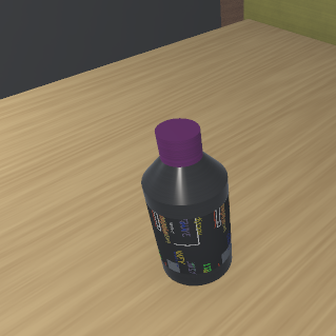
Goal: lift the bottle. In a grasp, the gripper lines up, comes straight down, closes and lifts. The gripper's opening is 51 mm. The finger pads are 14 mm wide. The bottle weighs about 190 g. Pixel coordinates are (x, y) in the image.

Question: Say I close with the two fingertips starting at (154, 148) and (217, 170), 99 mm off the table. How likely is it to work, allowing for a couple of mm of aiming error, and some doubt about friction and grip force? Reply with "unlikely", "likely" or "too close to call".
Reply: likely
